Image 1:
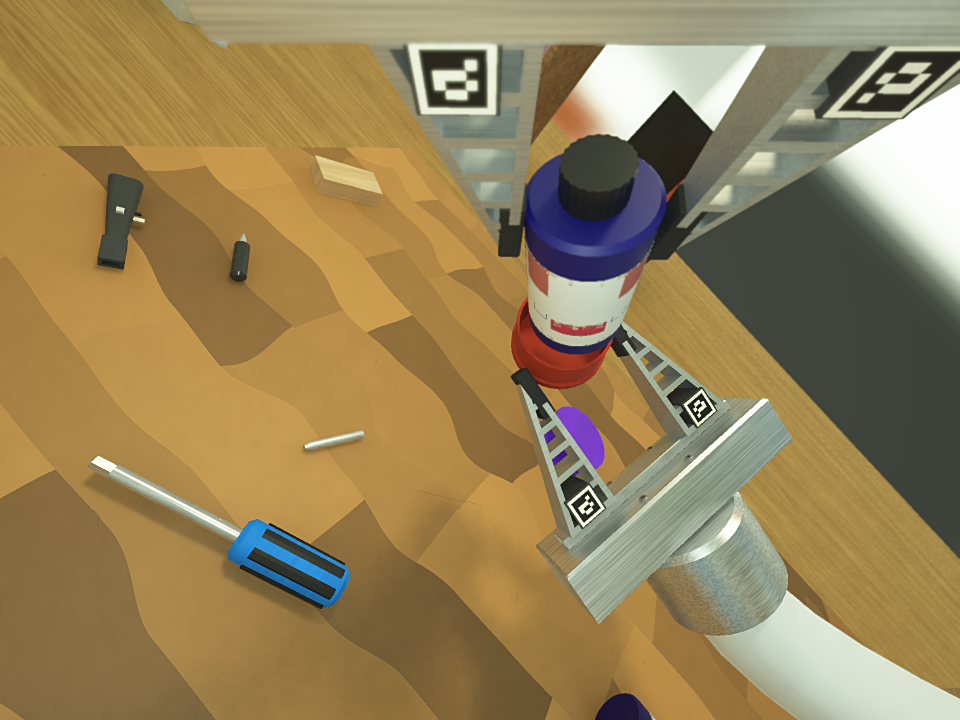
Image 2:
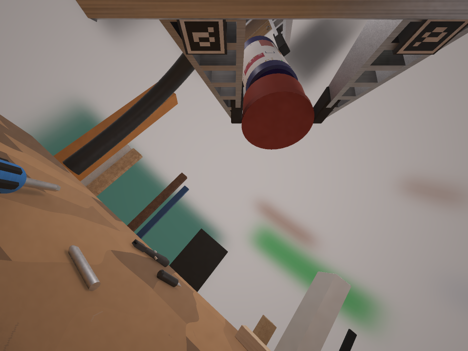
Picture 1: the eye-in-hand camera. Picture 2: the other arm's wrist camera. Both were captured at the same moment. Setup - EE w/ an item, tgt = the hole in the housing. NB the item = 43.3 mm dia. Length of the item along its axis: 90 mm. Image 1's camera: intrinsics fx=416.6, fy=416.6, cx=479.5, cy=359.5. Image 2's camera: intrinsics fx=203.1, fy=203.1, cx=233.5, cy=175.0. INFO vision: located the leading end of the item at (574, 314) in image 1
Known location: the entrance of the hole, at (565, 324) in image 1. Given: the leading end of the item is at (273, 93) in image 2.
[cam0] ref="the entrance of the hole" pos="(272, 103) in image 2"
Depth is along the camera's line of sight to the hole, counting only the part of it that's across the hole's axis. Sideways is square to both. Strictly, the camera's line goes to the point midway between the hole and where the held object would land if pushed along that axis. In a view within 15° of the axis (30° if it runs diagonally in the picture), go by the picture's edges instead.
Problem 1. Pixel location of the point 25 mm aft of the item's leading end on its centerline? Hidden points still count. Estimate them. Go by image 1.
(578, 286)
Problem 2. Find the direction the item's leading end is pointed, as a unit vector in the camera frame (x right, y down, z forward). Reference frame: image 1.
[0.13, 0.37, 0.92]
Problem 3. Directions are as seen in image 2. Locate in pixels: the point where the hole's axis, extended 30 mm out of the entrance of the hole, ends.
(268, 83)
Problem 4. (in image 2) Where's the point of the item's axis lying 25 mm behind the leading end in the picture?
(267, 80)
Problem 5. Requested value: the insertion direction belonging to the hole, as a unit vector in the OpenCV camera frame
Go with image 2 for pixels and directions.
[0.01, 0.80, -0.60]
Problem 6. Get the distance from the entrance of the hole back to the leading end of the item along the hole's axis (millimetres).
11.6 mm
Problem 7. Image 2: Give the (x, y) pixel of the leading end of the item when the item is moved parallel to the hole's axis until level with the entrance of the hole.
(275, 101)
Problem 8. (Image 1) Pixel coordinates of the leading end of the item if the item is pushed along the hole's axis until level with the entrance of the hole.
(570, 325)
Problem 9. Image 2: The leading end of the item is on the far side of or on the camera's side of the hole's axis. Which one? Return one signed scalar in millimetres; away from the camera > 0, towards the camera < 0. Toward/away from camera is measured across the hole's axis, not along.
-1.3
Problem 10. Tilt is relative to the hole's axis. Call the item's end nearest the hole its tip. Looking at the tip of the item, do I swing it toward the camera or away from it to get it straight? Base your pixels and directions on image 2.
Away
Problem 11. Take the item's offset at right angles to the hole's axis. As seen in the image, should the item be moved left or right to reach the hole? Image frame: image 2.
Left
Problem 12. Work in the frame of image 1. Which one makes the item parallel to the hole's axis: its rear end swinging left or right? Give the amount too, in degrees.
right, 6°
